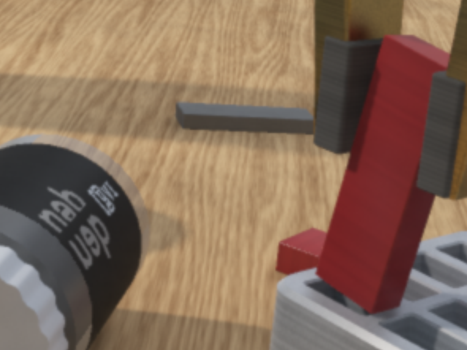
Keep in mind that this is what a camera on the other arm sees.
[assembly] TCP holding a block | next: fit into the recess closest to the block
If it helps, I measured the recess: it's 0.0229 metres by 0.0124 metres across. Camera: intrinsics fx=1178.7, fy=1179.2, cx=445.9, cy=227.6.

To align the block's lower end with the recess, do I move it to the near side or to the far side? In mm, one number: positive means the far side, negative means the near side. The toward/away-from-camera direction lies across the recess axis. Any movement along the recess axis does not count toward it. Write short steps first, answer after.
Bottom at x=357, y=290, recess at x=350, y=293
Gap along the axis ≈ 1.9 mm
Pushed straight in, it lands at x=356, y=297
Its miss has a component of 2.5 px to the near side
Scale that way ≈ 1.52 px/mm
Offset = 2.5 / 1.52 = 1.6 mm
Final answer: 1.6
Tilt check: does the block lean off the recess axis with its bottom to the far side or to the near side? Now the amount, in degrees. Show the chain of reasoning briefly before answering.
If it were straight, the block would be seen about 67° from end-on
It's seen about 64° from end-on
Its tail end leans 67 - 64 = 3° to the near side, so its bottom points to the far side
Final answer: 3° to the far side
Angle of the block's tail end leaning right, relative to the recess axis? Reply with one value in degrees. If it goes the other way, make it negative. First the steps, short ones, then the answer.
Bottom at x=357, y=290
50 mm back along its center line: x=410, y=116
If it were straight, that would be at x=383, y=107
The difference has a component of 28.2 px right
At about 4.03 px/mm, that's 28.2 / 4.03 = 7.0 mm
Its tail end leans asin(7.0 / 50) = 8° that way, so its bottom points left
Final answer: 8
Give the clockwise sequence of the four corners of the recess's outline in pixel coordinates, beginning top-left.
x=303, y=282, x=337, y=273, x=397, y=305, x=364, y=315
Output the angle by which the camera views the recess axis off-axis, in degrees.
66
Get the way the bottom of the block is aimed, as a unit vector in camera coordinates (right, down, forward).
[-0.29, 0.88, 0.37]
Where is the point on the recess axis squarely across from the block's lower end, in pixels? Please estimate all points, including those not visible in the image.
x=351, y=287
